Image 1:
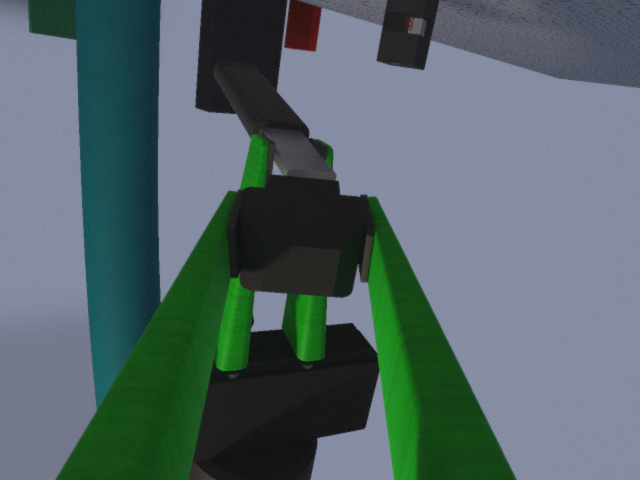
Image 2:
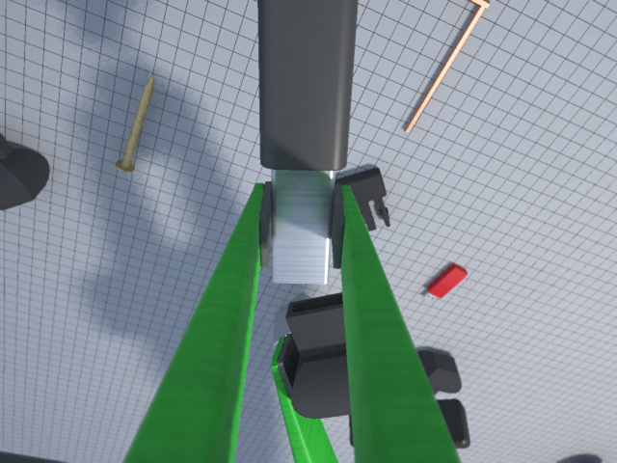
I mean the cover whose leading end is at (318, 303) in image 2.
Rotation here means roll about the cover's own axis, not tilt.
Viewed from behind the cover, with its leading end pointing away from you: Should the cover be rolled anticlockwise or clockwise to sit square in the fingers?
anticlockwise

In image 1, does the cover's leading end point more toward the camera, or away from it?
away
